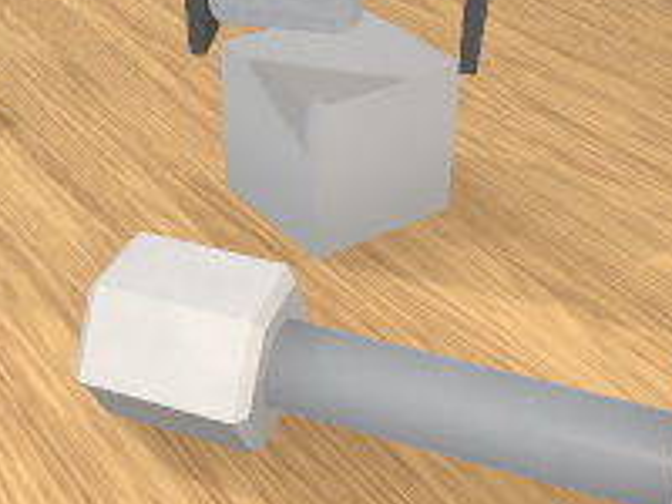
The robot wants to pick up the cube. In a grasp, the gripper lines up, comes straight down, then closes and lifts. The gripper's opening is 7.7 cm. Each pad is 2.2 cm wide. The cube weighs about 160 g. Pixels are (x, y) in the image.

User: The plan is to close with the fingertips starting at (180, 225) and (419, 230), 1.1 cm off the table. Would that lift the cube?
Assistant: No
